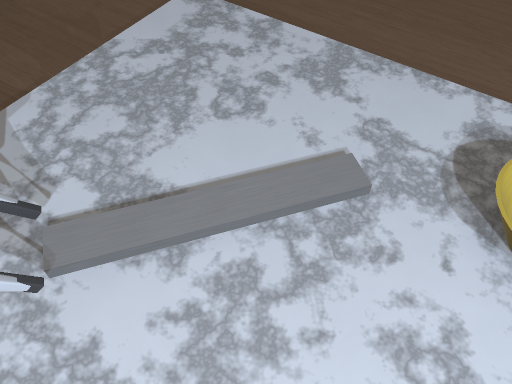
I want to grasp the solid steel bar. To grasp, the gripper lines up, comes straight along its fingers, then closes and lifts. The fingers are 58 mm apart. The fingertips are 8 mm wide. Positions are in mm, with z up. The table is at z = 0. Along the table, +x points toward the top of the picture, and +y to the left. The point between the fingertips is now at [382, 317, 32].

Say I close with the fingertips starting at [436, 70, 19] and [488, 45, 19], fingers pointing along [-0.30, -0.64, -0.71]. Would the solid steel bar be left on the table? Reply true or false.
true
